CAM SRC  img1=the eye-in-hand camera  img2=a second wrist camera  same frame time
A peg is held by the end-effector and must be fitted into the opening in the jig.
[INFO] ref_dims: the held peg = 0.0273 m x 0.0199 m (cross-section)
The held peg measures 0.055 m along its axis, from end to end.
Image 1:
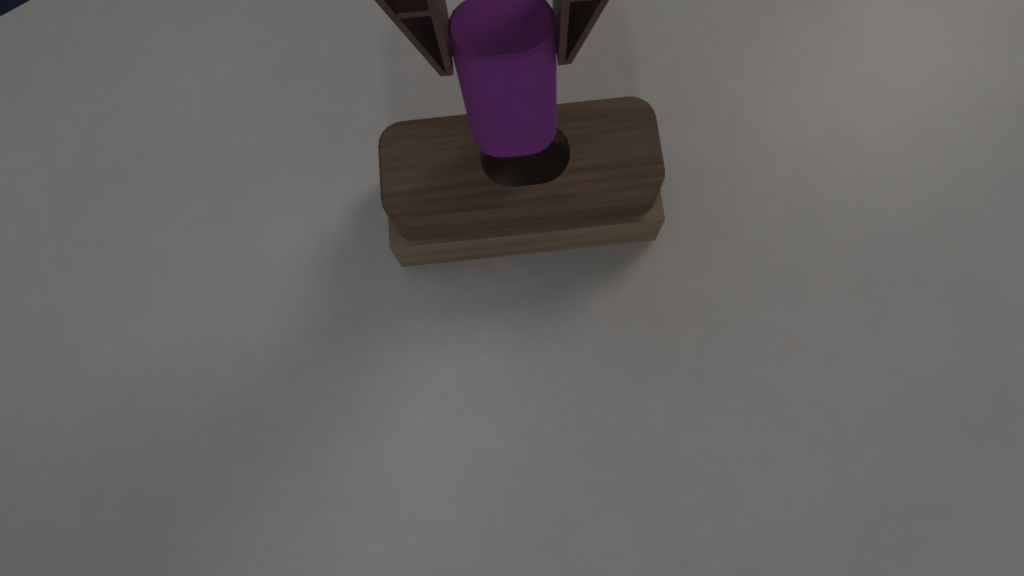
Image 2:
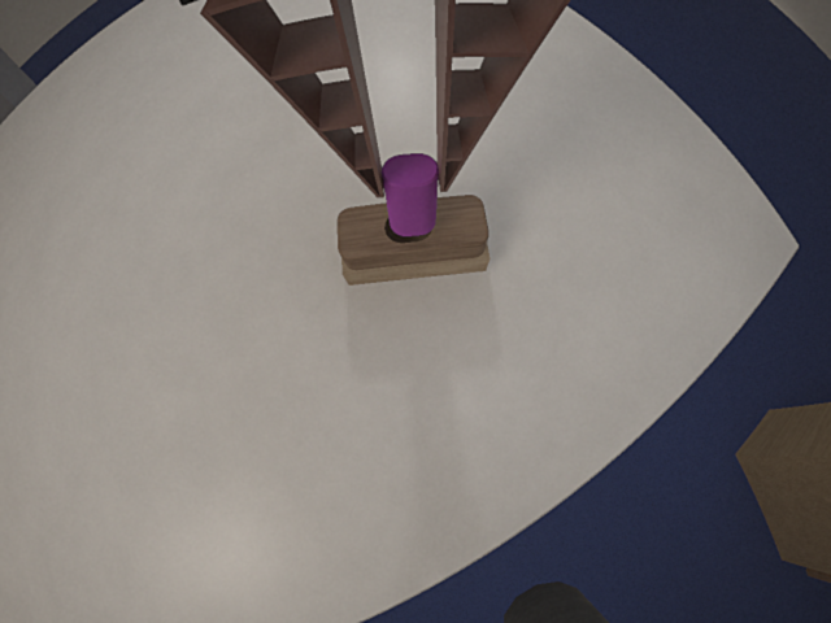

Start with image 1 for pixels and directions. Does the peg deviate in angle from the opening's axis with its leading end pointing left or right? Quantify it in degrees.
Right, 1°
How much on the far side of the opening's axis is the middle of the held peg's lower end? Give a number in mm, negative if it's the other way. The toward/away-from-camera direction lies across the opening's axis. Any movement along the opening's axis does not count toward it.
3
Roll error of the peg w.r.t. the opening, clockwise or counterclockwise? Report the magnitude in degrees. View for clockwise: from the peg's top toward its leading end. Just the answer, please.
Clockwise, 1°
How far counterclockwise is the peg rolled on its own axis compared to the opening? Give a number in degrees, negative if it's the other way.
-1
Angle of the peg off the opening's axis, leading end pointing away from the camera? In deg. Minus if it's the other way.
-1
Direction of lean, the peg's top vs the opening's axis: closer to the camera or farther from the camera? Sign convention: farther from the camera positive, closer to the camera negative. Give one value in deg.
1
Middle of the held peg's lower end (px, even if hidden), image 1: (514, 129)
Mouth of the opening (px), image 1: (524, 153)
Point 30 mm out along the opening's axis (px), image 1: (522, 109)
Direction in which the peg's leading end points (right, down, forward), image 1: [0.06, 0.27, 0.96]
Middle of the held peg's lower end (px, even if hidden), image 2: (412, 221)
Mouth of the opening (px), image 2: (408, 225)
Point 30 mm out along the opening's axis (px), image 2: (405, 201)
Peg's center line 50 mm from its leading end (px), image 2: (410, 174)
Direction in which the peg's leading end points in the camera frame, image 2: [0.02, 0.25, 0.97]
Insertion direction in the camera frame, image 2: [0.04, 0.26, 0.97]
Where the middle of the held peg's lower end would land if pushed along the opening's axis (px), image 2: (413, 230)
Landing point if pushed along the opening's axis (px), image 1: (515, 145)
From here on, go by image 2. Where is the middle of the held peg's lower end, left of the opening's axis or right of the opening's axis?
Right
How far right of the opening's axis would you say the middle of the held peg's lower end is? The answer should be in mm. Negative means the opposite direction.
3
